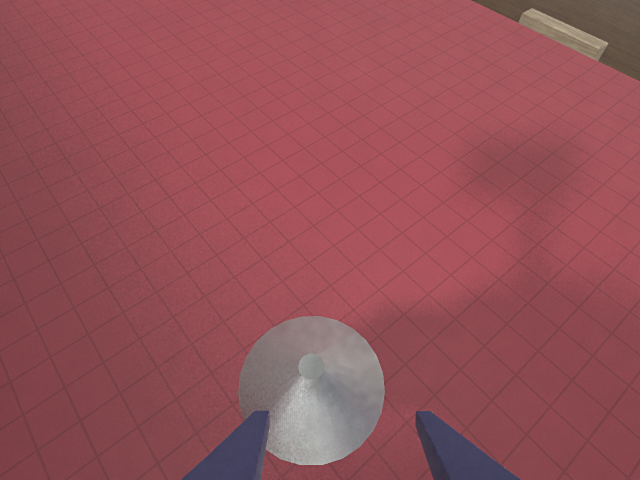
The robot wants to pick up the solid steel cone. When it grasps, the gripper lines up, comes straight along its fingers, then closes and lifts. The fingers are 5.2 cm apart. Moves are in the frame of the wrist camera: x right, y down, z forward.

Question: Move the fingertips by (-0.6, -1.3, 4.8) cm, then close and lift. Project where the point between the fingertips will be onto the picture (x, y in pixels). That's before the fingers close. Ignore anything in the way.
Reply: (325, 347)

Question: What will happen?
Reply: The fingers miss it, and close on air.

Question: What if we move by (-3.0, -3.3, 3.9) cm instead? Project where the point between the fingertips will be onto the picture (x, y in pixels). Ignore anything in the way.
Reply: (270, 306)

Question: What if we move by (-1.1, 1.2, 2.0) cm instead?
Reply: (314, 426)

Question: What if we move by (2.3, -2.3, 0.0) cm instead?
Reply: (407, 353)

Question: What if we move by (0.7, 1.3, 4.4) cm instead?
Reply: (352, 405)

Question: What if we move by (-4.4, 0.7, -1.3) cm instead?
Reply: (210, 455)

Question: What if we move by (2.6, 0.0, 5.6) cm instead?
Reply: (389, 368)
